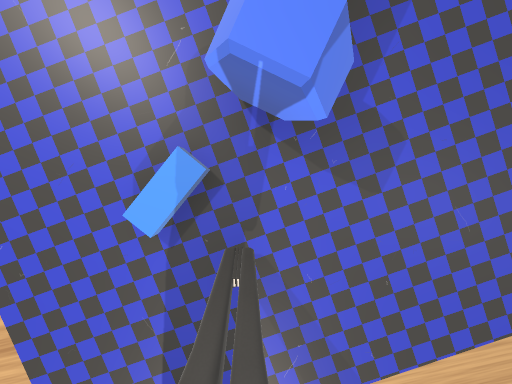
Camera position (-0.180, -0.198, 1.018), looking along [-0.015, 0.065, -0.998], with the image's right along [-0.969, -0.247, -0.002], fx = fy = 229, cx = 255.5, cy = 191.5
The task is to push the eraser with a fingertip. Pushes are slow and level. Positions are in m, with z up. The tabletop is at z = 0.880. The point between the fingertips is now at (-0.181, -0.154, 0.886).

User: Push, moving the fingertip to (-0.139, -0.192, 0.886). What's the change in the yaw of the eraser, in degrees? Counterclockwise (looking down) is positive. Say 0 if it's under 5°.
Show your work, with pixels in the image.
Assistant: The push goes from (239, 250) to (184, 168).
In the image, it goes mostly up.
The center of mass is at (167, 191).
The push's line passes right of the center of mass.
Pushing up, right of the center of mass, turns it counterclockwise.
Answer: 34
